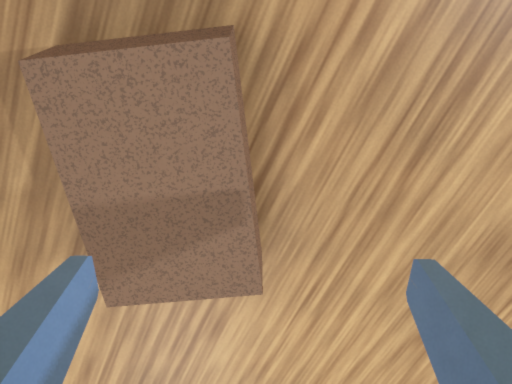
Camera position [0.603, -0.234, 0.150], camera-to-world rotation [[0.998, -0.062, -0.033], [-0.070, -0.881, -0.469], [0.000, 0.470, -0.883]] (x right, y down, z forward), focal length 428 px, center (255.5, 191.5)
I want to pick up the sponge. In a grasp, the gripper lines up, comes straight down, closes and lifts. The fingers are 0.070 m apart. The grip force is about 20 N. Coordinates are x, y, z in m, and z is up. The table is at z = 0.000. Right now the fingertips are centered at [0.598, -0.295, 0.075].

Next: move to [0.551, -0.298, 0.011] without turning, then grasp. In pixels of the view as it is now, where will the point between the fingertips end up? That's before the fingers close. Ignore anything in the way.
[123, 174]

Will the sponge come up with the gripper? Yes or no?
No

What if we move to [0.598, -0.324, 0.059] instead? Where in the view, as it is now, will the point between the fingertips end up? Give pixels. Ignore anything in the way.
[260, 320]

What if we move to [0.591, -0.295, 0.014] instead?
[234, 165]
